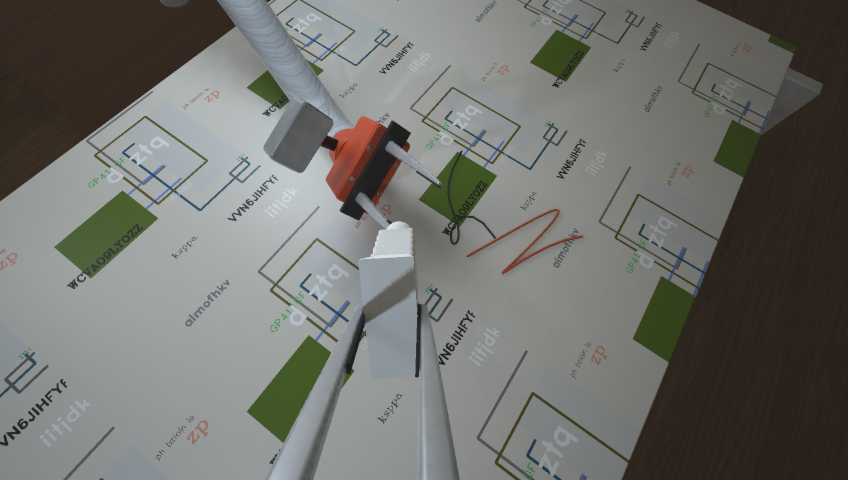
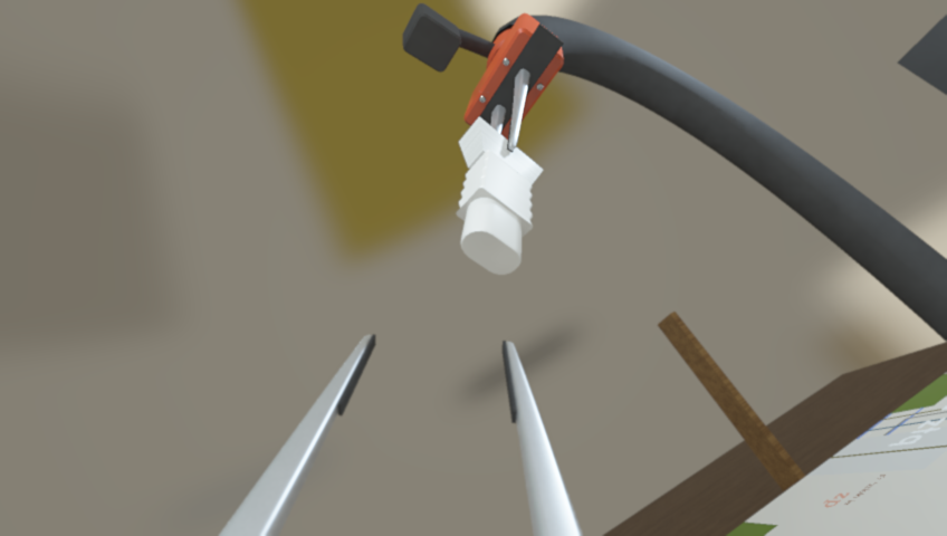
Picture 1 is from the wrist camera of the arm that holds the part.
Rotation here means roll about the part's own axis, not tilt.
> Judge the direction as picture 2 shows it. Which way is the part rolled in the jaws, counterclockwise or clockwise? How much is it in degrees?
clockwise, 6 deg
